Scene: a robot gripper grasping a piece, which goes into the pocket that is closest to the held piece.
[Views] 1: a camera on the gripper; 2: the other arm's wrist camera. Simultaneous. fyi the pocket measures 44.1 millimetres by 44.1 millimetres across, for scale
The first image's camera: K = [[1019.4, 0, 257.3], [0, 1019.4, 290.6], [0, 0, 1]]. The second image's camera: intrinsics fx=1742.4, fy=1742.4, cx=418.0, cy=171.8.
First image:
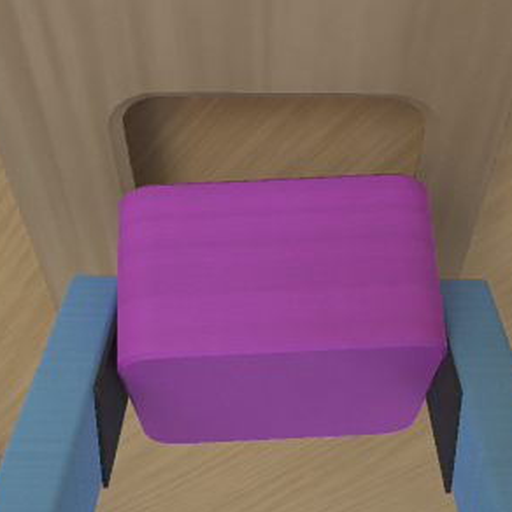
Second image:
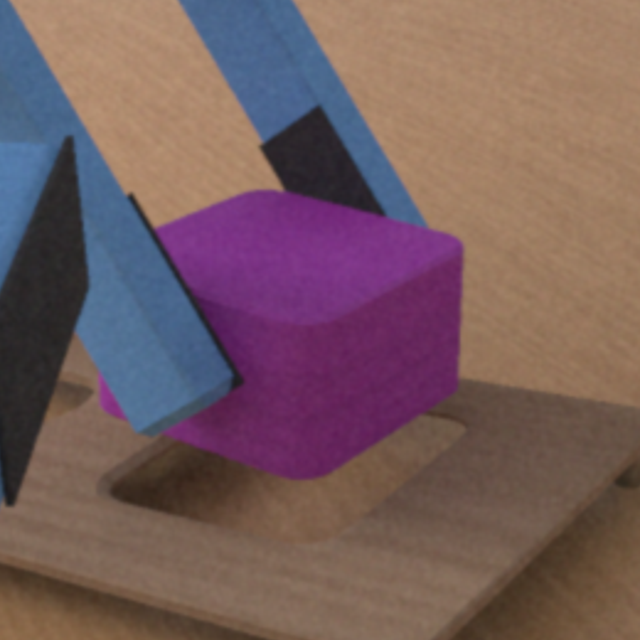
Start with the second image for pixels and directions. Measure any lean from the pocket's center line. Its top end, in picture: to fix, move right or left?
left
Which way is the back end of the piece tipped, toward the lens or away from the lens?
Toward the lens
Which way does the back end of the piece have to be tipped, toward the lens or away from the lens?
Away from the lens
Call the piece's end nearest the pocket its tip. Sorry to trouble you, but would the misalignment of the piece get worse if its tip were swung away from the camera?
Yes
